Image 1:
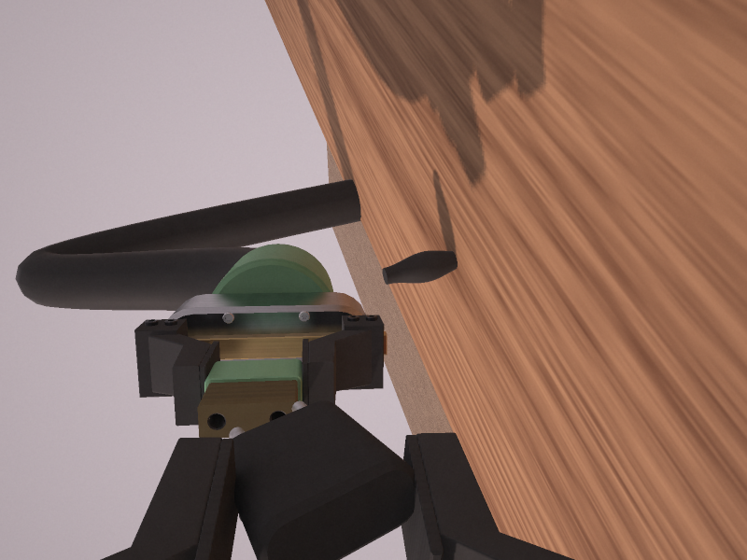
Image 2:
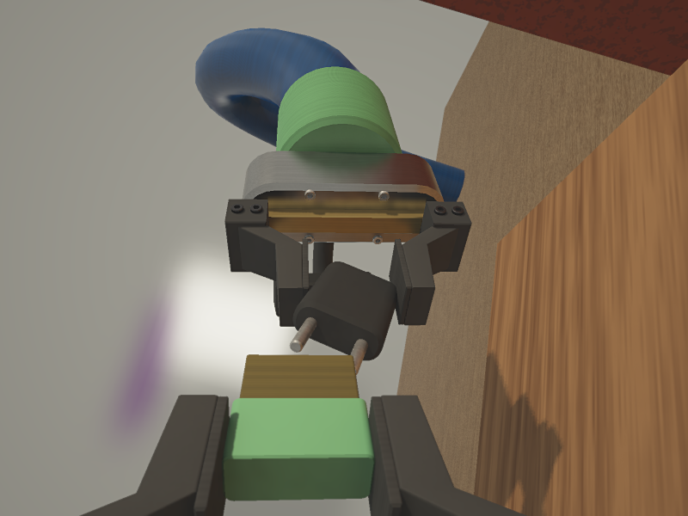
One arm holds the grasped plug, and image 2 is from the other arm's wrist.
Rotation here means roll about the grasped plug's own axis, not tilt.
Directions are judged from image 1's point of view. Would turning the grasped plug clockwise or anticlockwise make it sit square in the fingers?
Clockwise
